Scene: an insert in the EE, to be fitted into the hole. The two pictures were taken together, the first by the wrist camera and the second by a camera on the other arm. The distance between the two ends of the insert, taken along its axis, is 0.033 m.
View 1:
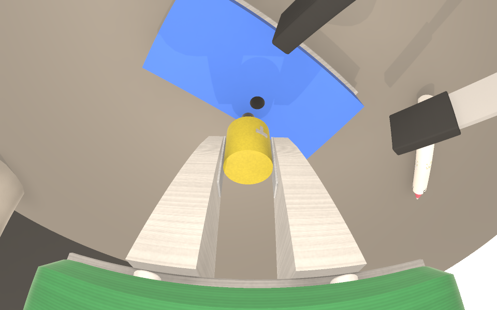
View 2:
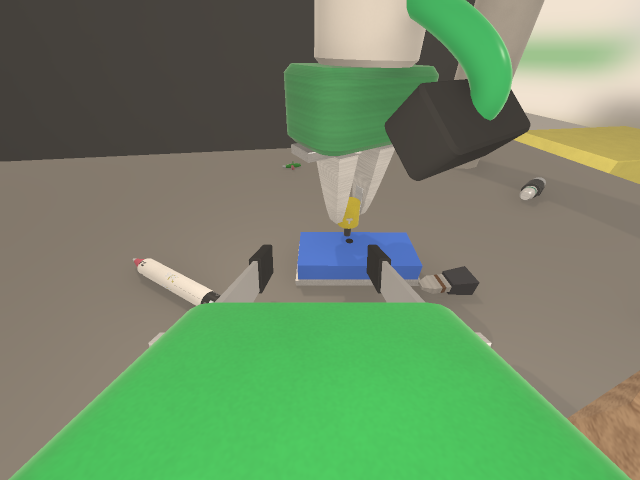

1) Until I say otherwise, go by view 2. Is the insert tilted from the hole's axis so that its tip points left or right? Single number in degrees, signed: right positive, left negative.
2
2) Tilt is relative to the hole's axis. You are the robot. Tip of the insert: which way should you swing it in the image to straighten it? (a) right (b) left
b
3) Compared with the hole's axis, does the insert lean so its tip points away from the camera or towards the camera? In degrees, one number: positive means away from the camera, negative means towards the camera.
-1
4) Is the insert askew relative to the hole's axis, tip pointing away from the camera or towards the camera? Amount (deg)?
Towards, 1°
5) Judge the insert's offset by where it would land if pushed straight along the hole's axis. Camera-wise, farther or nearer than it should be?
Farther
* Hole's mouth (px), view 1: (257, 102)
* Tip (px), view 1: (248, 117)
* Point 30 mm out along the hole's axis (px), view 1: (259, 143)
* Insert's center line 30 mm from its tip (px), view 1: (248, 162)
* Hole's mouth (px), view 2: (349, 240)
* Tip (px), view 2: (347, 234)
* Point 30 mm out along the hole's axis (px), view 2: (352, 211)
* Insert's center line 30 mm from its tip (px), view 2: (348, 205)
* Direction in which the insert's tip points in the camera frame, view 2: [0.02, 0.80, 0.60]
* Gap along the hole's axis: 0.2 mm
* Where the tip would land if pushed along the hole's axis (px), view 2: (347, 234)
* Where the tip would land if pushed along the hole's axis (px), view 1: (248, 117)
